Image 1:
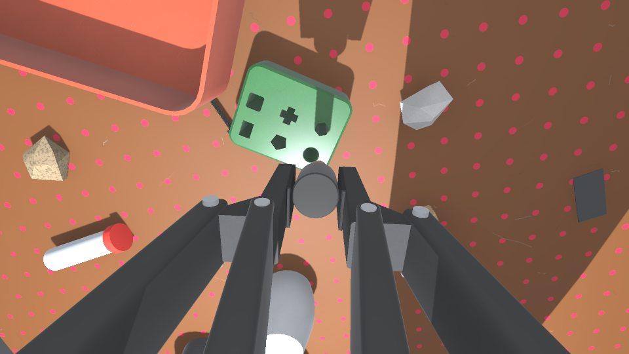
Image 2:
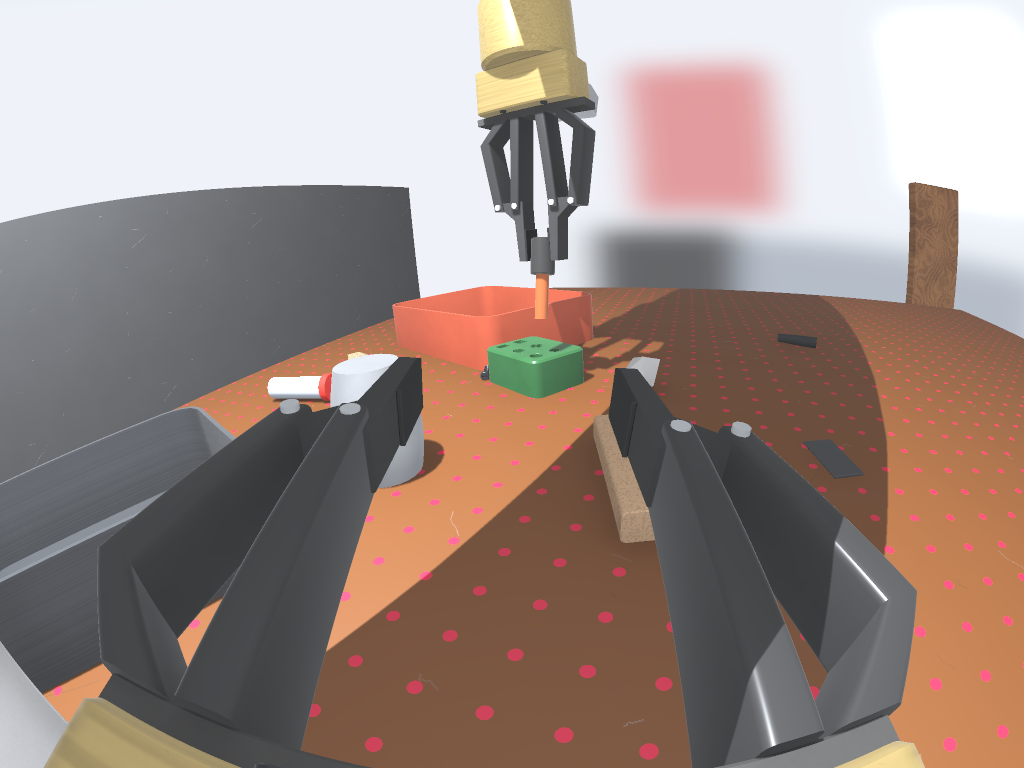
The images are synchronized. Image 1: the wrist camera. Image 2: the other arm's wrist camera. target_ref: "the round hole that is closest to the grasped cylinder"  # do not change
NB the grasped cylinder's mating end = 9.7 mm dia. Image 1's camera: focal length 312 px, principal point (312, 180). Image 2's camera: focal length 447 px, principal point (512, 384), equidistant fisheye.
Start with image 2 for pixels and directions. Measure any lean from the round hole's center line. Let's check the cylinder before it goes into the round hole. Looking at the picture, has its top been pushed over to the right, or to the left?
Right
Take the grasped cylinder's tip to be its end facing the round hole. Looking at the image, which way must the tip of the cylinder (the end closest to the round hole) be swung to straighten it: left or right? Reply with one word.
right
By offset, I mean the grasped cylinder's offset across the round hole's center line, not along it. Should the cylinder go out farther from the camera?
Yes
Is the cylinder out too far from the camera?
No
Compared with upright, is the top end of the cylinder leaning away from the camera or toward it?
away
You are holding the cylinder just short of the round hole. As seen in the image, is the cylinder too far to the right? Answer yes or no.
Yes
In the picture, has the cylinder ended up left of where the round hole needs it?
No
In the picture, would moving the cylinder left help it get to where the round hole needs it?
Yes
